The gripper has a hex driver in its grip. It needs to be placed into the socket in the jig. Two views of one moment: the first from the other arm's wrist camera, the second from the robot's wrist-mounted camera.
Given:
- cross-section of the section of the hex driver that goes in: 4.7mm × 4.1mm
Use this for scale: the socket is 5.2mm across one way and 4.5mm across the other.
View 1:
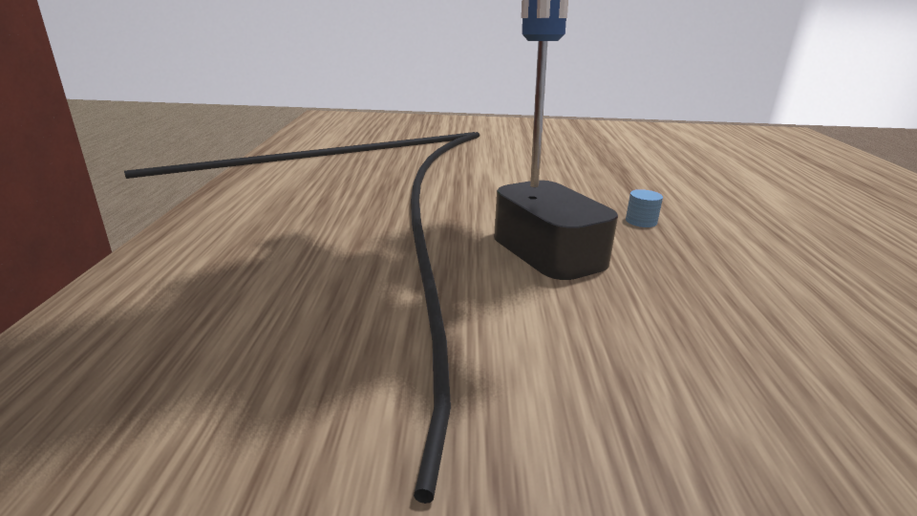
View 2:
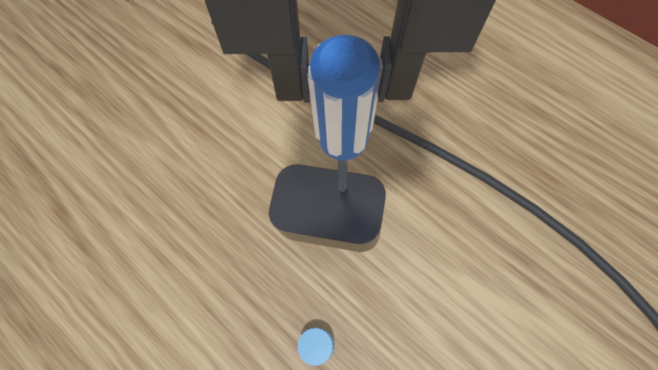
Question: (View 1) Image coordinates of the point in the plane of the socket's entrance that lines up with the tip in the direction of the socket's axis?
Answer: [533, 198]
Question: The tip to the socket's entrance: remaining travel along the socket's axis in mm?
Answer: 7 mm
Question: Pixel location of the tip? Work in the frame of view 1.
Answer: [534, 186]
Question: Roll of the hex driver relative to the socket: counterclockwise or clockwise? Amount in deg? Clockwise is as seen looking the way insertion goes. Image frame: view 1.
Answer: Unclear from this view: probably between 11 deg clockwise and 20 deg counterclockwise. I'd look again from closer, or from another side.
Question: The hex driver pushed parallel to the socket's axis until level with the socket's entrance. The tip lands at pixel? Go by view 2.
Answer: [343, 191]
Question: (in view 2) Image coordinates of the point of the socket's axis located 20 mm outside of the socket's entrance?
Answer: [342, 181]
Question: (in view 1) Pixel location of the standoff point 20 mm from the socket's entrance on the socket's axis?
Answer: [536, 162]
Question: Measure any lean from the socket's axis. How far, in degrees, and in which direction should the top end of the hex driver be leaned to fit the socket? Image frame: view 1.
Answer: 2° to the right
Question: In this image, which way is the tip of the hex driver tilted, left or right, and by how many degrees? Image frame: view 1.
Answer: Right, 2 degrees
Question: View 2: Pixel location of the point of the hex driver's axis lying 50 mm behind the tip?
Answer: [342, 158]
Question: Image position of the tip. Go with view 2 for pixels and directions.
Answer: [342, 188]
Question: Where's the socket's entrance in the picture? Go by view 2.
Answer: [344, 191]
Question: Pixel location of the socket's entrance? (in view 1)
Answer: [532, 197]
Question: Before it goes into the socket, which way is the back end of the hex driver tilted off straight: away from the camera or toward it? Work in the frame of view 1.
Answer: The back end is tilted 3° away from the camera.
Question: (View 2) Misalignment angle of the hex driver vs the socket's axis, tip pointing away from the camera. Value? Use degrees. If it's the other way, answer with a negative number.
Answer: +1
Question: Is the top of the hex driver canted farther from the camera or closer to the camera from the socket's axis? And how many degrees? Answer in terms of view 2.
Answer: closer, 1 deg
